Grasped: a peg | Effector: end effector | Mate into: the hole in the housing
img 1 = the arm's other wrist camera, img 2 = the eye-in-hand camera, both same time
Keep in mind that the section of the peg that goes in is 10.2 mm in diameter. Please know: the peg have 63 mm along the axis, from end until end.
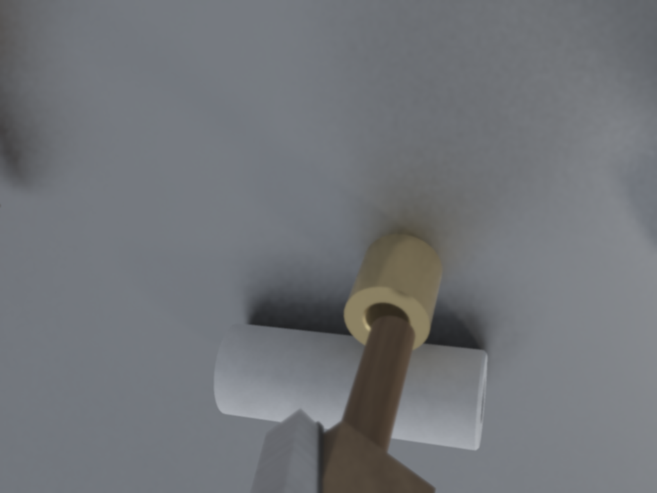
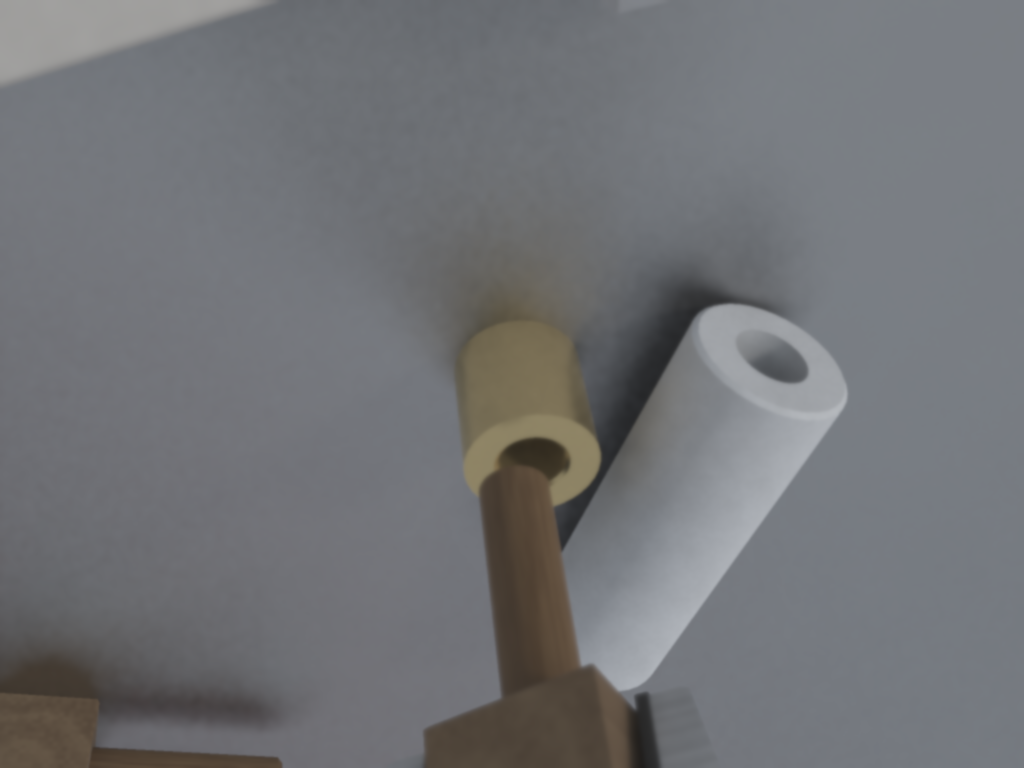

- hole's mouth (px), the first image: [386, 321]
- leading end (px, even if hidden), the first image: [393, 330]
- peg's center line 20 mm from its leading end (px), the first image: [375, 394]
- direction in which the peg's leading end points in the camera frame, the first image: [0.26, -0.57, 0.78]
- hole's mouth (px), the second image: [532, 464]
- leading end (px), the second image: [513, 484]
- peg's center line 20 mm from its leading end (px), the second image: [529, 597]
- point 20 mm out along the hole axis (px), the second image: [549, 567]
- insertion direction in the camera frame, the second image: [-0.10, -0.67, 0.74]
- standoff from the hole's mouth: 9 mm
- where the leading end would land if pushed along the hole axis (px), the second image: [507, 442]
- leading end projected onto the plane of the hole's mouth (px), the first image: [400, 305]
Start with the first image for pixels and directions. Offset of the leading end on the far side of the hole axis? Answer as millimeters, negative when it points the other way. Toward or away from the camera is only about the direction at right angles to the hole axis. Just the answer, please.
-6
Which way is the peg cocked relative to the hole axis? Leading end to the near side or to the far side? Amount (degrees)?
0 deg
